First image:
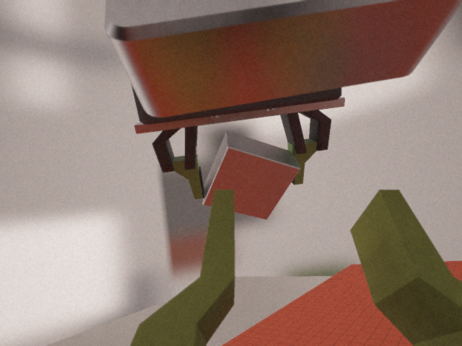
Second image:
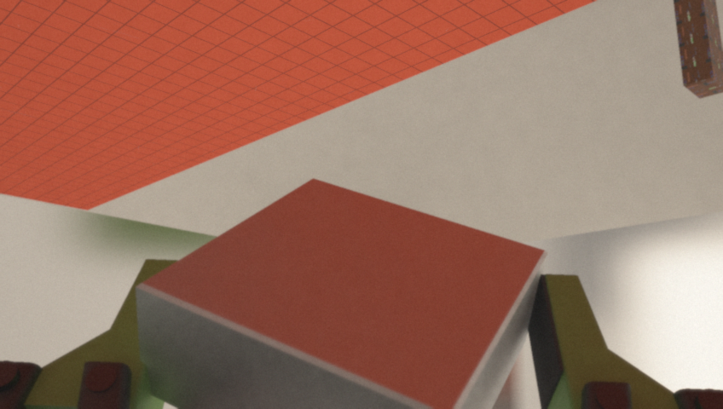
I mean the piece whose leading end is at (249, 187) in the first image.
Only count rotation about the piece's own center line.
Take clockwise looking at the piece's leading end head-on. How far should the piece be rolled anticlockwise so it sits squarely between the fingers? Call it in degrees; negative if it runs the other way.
26.0

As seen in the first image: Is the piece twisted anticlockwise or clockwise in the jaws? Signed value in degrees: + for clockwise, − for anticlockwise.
26.0
